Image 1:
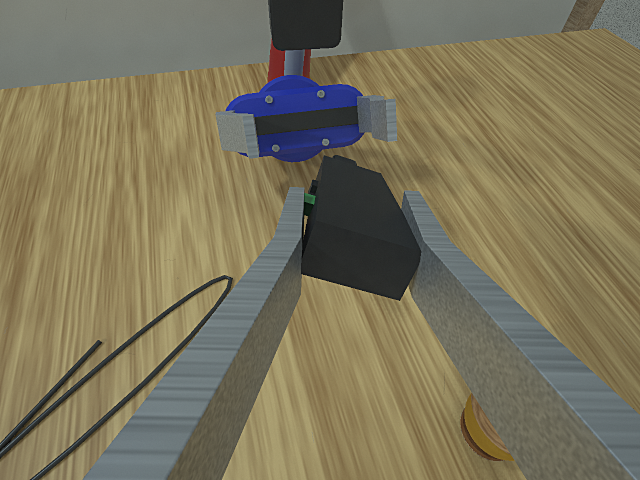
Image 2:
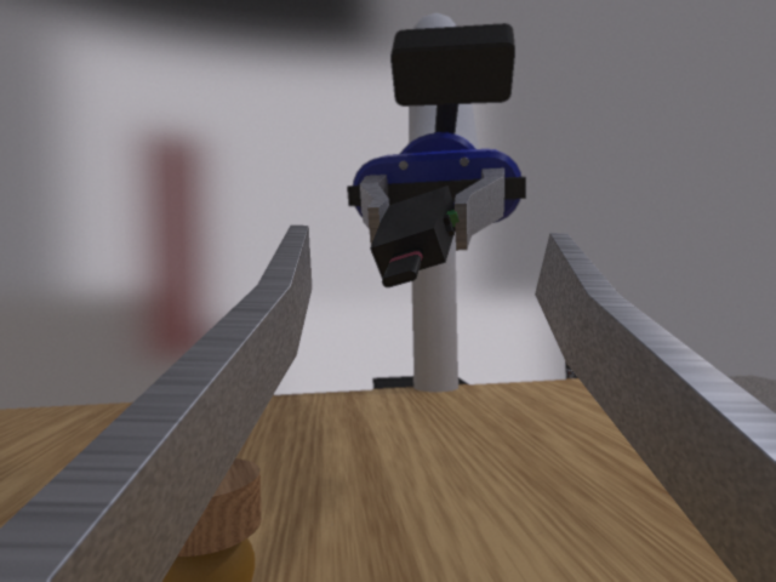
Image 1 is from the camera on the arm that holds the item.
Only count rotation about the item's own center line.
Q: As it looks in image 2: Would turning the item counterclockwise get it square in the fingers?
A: no
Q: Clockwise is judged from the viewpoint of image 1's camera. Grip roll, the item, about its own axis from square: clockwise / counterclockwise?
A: clockwise
